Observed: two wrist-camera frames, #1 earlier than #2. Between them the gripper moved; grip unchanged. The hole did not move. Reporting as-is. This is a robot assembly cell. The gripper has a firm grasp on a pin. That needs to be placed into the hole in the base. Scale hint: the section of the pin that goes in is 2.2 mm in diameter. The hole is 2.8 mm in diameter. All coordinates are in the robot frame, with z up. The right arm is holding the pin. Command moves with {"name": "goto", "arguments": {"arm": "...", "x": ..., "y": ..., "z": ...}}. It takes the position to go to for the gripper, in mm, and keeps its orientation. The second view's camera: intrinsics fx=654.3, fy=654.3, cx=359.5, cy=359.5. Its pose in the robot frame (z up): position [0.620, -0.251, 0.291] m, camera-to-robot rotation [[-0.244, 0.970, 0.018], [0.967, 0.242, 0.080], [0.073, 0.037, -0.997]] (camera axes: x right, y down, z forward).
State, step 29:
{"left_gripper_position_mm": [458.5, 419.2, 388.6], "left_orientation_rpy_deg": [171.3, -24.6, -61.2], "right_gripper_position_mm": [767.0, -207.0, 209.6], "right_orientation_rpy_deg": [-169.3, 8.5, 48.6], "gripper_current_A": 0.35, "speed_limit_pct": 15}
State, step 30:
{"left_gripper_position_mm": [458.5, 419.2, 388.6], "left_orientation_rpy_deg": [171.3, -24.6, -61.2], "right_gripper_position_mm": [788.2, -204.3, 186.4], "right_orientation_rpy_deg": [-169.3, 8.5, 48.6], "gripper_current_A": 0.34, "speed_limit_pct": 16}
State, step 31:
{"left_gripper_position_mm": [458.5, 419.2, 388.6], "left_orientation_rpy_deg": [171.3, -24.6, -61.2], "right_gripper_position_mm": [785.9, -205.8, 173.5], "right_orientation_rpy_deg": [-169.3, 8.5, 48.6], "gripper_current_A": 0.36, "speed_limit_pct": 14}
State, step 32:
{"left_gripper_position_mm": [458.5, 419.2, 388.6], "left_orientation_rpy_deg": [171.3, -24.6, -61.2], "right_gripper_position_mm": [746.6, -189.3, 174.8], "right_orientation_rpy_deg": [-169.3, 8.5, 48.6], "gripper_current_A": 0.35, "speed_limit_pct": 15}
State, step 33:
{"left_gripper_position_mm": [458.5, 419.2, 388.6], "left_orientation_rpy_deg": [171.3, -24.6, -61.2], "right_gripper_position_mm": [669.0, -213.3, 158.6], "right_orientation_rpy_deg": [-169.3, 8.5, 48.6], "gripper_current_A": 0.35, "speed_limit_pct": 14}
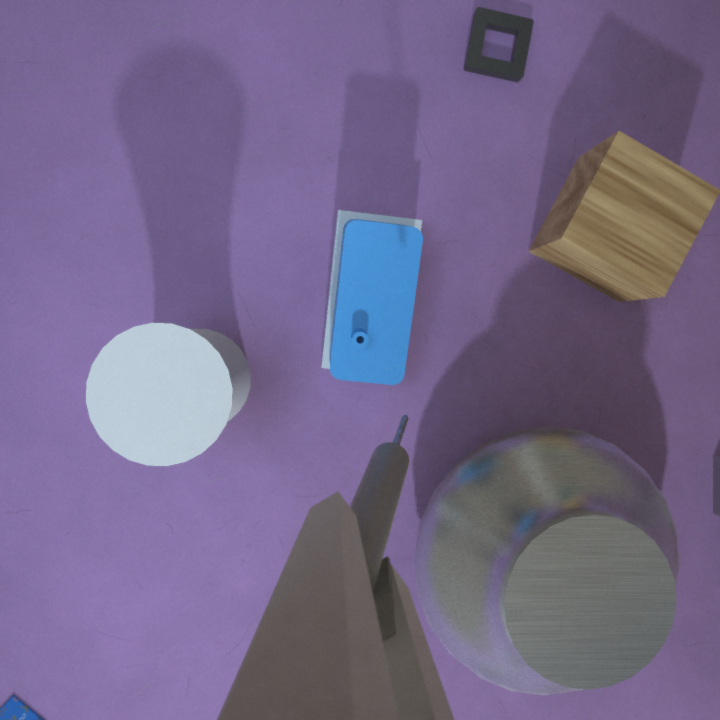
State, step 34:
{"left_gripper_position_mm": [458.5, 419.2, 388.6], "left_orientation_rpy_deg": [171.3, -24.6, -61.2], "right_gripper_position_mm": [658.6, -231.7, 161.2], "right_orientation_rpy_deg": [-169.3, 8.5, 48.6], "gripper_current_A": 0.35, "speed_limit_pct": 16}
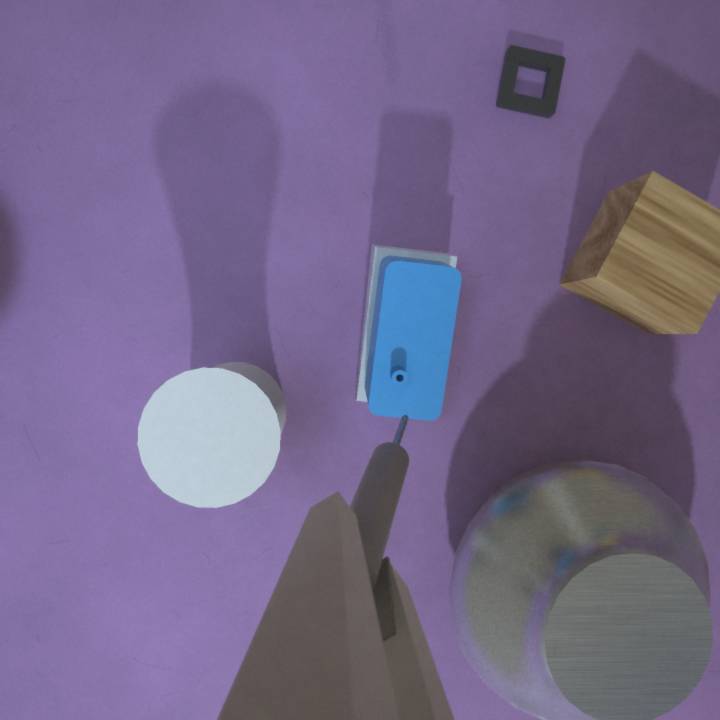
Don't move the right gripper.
{"name": "goto", "arguments": {"arm": "right", "x": 658.6, "y": -231.7, "z": 161.2}}
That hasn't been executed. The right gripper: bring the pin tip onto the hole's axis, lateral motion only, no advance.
{"name": "goto", "arguments": {"arm": "right", "x": 656.5, "y": -229.8, "z": 161.6}}
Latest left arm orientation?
[171.3, -24.6, -61.2]
